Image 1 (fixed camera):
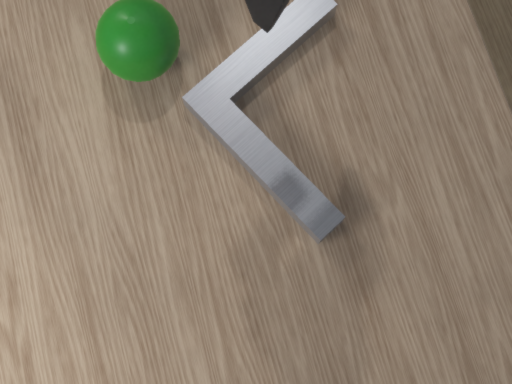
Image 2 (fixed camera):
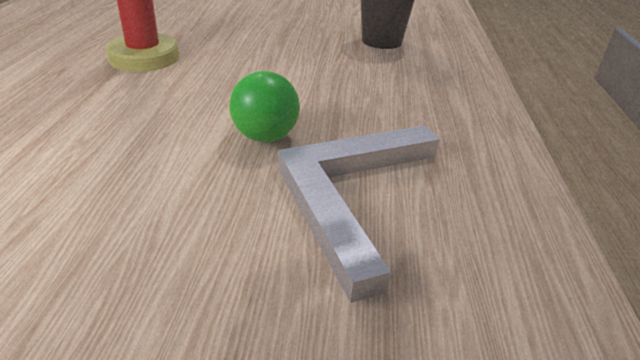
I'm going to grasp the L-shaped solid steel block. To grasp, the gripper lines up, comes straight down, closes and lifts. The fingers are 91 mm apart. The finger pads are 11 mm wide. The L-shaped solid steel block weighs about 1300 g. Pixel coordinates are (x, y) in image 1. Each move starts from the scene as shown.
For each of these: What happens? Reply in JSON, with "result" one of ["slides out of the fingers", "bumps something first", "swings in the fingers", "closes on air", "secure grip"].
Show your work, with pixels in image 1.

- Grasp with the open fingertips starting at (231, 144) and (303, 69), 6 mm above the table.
Way in: a finger hits the L-shaped solid steel block at (226, 135).
Answer: {"result": "bumps something first"}

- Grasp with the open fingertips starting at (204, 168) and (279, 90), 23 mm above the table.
Way in: clear.
Between the pads: nothing. They close 2 mm short of it.
Answer: {"result": "closes on air"}
